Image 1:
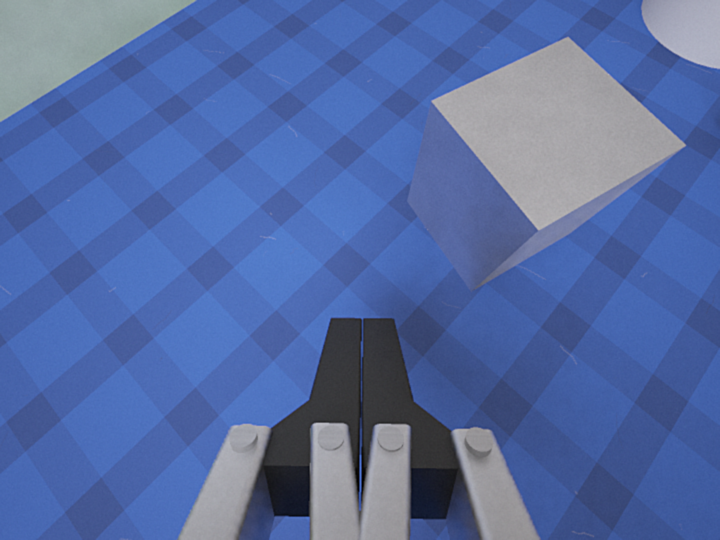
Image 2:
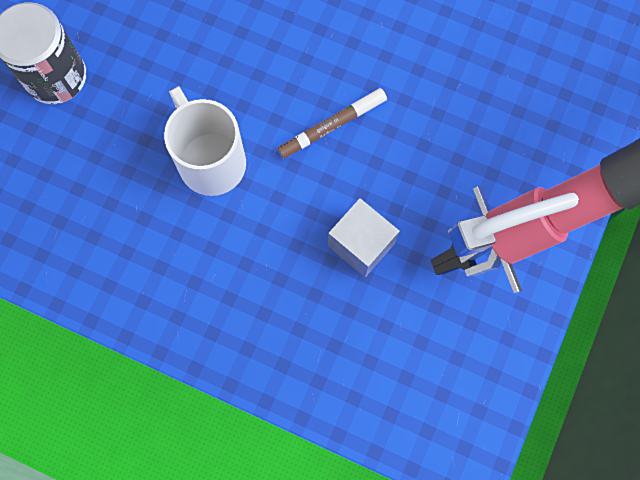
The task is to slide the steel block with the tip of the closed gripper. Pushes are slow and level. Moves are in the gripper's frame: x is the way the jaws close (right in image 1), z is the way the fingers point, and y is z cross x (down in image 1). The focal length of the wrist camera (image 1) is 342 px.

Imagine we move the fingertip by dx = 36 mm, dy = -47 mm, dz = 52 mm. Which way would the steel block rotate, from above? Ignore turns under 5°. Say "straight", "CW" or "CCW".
CW

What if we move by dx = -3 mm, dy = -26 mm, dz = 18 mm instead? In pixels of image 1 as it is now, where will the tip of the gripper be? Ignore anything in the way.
[351, 233]

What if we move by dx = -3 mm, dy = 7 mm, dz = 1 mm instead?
[350, 358]

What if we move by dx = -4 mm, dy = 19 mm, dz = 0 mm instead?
[349, 387]

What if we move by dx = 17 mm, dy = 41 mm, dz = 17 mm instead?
[404, 396]

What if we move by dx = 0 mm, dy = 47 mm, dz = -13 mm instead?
[360, 484]

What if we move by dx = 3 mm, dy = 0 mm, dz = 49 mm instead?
[369, 262]

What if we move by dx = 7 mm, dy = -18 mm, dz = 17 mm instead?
[386, 257]
